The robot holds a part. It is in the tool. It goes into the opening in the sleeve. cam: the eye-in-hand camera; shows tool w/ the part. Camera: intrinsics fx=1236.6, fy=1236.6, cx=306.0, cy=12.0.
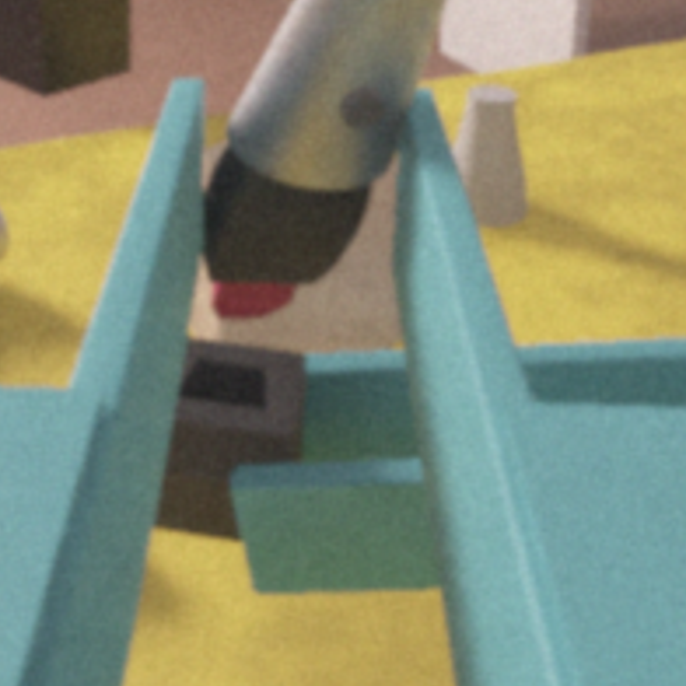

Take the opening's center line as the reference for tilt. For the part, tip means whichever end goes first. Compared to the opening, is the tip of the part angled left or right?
Left.
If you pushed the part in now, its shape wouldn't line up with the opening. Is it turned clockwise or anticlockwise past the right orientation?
It's turned anticlockwise past it.
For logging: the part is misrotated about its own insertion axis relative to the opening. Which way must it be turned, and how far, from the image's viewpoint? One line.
clockwise 24 degrees
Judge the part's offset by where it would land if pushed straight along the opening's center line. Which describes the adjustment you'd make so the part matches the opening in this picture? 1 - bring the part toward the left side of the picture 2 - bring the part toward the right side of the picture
1
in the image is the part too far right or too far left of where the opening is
too far right
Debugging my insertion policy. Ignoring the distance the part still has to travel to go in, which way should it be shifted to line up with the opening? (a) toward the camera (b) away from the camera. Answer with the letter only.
a
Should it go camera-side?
Yes.
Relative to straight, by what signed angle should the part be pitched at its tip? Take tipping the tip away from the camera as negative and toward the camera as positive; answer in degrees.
+3°
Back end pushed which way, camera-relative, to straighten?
Away from the camera.
